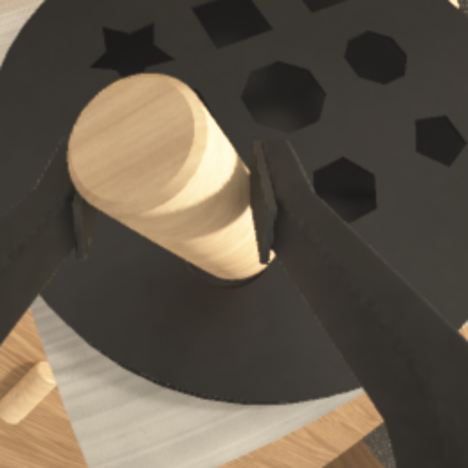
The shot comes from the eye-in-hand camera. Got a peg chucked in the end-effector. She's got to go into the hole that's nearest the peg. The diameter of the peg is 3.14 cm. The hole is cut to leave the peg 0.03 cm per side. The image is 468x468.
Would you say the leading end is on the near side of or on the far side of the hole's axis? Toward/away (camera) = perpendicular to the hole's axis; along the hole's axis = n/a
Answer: Near side
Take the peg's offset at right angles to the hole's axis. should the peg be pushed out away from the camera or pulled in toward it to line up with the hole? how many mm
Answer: pushed out away from the camera, 4.1 mm
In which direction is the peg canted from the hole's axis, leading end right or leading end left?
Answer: Right
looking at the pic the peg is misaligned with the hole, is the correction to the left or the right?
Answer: to the left
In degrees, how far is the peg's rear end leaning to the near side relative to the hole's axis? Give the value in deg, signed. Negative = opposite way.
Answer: 11
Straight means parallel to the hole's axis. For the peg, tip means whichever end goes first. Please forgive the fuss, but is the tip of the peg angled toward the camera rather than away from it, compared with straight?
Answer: No
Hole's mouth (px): (227, 245)
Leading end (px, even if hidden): (236, 235)
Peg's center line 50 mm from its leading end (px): (189, 192)
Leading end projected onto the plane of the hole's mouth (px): (231, 256)
